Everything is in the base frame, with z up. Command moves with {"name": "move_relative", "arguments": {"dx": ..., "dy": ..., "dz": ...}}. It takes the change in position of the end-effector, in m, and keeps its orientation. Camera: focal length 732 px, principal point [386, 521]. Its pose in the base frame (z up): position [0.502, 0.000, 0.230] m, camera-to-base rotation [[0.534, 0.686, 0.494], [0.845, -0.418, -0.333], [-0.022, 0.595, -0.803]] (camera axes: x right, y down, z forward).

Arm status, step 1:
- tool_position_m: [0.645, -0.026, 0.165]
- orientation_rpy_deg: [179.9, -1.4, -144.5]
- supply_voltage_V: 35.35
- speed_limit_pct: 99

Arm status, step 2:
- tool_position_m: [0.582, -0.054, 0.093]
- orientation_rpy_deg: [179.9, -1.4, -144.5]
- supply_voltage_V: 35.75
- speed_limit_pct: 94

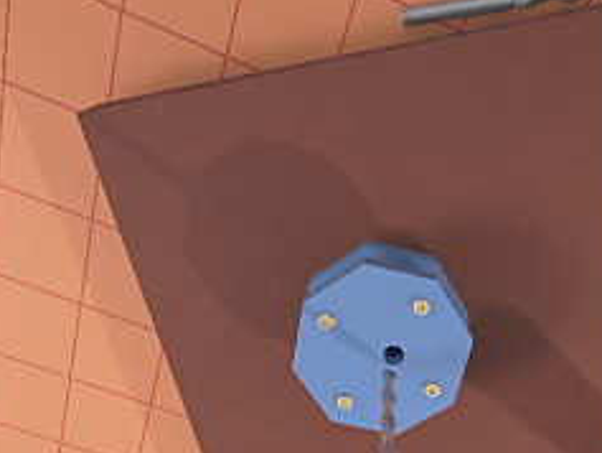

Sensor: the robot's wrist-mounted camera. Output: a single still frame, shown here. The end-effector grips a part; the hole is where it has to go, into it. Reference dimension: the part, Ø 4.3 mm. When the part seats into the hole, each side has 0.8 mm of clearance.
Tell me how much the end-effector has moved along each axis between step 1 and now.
[-0.063, -0.028, -0.072]
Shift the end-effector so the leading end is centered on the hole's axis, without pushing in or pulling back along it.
{"name": "move_relative", "arguments": {"dx": -0.003, "dy": 0.003, "dz": 0.000}}
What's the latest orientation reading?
[179.9, -1.4, -144.5]
